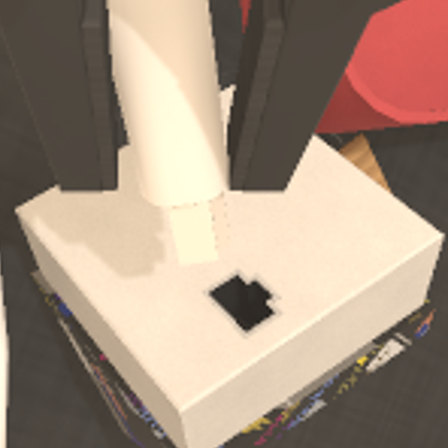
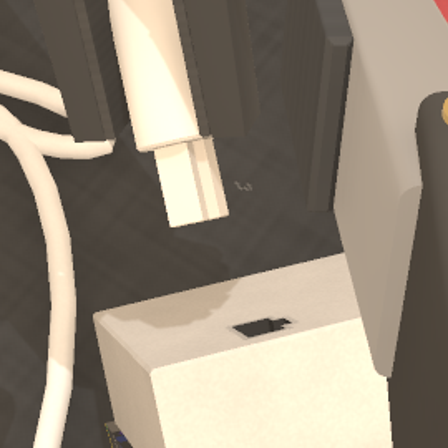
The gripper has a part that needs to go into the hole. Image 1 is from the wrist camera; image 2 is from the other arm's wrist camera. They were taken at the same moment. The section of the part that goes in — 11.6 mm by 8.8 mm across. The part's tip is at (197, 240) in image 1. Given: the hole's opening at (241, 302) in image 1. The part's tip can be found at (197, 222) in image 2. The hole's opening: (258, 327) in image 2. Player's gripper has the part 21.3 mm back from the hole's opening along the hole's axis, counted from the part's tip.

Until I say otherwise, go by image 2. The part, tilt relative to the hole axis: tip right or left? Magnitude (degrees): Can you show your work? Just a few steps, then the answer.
Tip at (197, 222)
30 mm back along its center line: (163, 66)
If it were straight, that would be at (164, 65)
The difference has a component of 1.5 px left
At about 5.31 px/mm, that's 1.5 / 5.31 = 0.3 mm
Its rear end leans asin(0.3 / 30) = 1° that way, so its tip points right
Answer: Right, 1°
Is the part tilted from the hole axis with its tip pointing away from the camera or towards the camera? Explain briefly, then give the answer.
If it were straight, the part would be seen about 82° from end-on
It's seen about 90° from end-on
Its rear end leans 90 - 82 = 8° away from the camera, so its tip points towards the camera
Answer: Towards
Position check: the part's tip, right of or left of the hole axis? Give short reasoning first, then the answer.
Tip at (197, 222), hole at (258, 327)
Gap along the axis ≈ 21.3 mm
Pushed straight in, it lands at (221, 333)
Its miss has a component of 37.7 px left
Scale that way ≈ 5.37 px/mm
Offset = 37.7 / 5.37 = 7.0 mm
Answer: Left
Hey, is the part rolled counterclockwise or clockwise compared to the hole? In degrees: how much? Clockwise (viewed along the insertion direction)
Clockwise, 32°
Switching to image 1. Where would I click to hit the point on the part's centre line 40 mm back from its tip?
(156, 20)
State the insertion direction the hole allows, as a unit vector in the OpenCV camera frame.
[0.13, 0.53, 0.84]
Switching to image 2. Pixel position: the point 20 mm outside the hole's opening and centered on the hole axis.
(236, 222)
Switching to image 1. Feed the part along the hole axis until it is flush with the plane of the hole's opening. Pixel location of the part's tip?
(205, 310)
